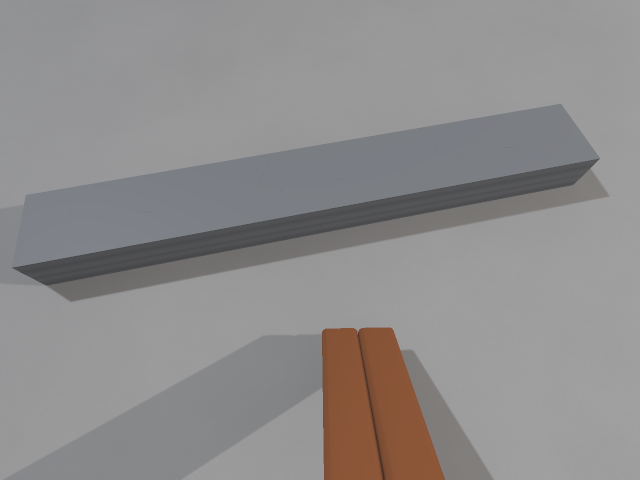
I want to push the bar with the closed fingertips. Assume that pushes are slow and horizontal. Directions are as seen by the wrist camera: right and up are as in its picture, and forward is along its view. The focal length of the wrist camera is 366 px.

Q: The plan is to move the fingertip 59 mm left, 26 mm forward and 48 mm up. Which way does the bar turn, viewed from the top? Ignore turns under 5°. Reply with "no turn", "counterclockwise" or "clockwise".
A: clockwise

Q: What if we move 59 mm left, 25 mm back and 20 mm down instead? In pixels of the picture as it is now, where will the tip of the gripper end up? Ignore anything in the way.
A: (110, 462)
